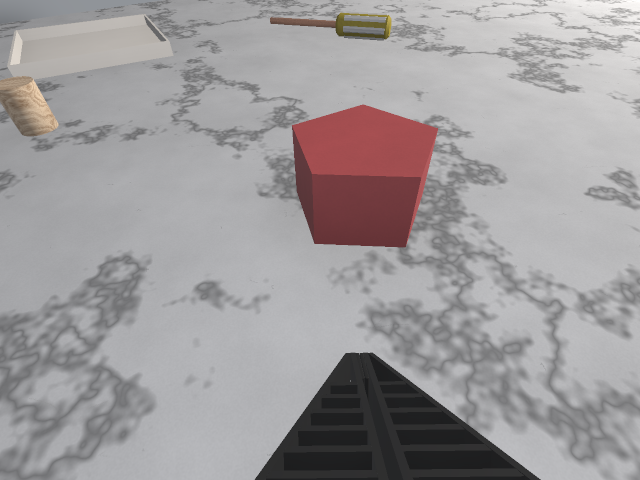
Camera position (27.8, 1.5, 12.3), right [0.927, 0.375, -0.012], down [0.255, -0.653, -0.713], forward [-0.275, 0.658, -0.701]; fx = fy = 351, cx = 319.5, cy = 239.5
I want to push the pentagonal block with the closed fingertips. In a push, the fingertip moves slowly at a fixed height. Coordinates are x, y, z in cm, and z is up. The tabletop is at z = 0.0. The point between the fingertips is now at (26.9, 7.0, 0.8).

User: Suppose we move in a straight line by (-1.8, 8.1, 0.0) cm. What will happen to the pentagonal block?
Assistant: It slides, and turns counterclockwise by about 10° (seen from above).

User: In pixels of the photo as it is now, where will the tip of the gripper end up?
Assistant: (373, 211)

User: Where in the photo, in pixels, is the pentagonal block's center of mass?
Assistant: (361, 175)

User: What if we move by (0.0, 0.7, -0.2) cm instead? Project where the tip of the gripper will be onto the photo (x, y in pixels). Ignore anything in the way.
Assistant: (364, 352)

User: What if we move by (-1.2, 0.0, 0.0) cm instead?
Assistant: (327, 354)
